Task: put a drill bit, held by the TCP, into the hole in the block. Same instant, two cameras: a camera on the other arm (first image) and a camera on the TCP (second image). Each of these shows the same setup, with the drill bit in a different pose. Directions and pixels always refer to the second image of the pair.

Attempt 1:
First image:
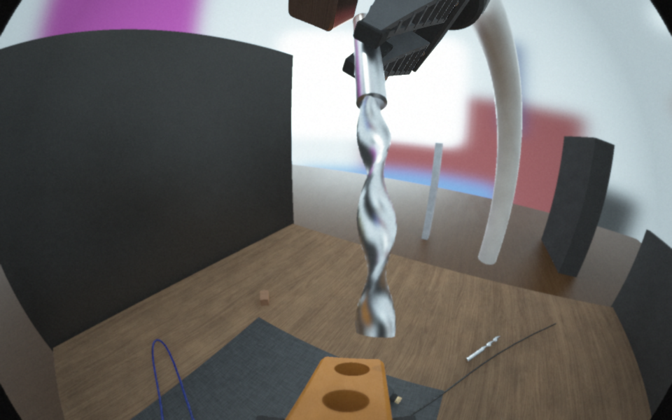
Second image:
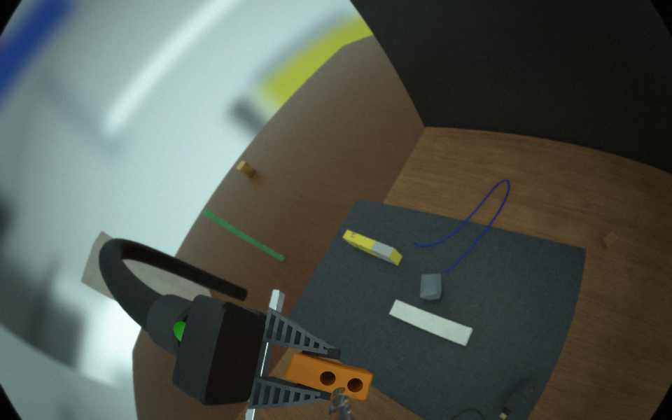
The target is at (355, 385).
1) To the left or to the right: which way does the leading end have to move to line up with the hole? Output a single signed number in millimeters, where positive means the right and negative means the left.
9.1
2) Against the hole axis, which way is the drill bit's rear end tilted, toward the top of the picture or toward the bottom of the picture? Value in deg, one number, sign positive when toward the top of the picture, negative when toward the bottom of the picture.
1
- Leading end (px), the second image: (339, 393)

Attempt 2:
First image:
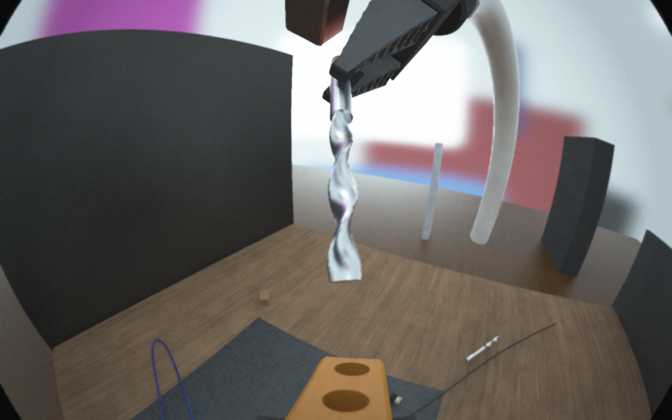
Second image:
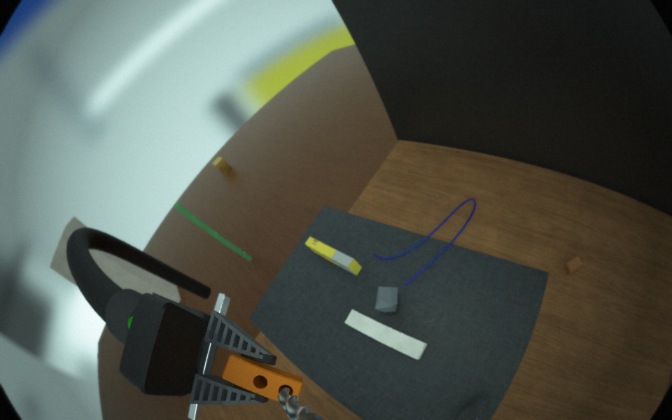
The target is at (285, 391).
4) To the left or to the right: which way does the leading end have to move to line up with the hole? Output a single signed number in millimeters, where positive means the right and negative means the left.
-0.3
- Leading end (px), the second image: (283, 393)
